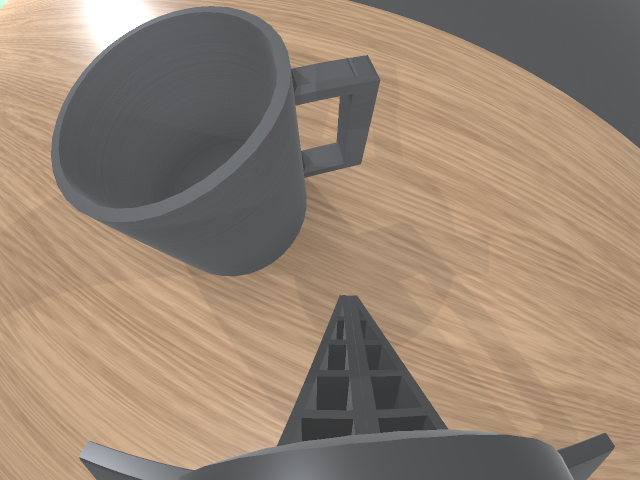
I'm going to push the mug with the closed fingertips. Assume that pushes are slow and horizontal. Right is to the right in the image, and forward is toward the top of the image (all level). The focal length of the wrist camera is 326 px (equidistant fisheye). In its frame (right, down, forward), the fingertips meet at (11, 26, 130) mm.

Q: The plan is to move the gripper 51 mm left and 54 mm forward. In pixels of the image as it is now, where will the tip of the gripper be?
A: (232, 181)

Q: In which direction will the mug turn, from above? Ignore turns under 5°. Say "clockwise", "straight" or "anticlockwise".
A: straight

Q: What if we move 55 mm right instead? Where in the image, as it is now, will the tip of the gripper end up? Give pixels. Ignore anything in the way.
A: (471, 298)

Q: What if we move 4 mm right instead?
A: (357, 303)

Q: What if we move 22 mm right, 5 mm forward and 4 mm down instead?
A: (398, 290)

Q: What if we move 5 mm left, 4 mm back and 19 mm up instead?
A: (336, 312)

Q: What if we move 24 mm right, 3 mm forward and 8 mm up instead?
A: (410, 292)

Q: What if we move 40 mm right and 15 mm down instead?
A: (429, 302)
